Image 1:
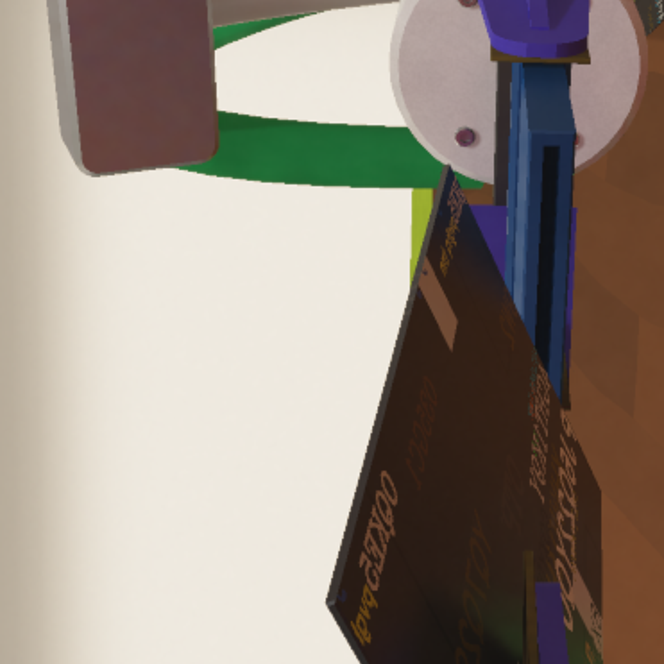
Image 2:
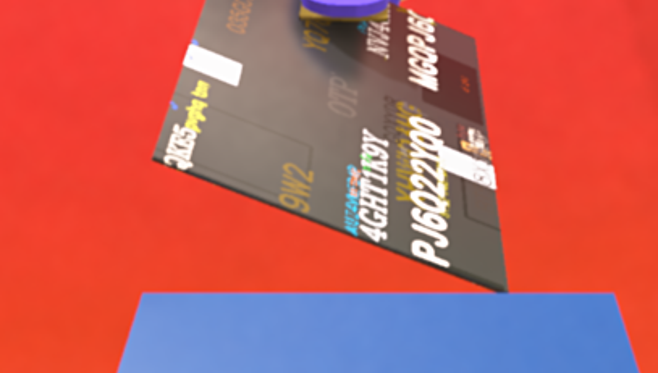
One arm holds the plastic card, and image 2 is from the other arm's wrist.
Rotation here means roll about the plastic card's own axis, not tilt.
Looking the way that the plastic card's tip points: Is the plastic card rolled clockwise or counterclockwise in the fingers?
counterclockwise

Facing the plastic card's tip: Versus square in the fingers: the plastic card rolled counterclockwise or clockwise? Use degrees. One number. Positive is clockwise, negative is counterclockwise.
+23
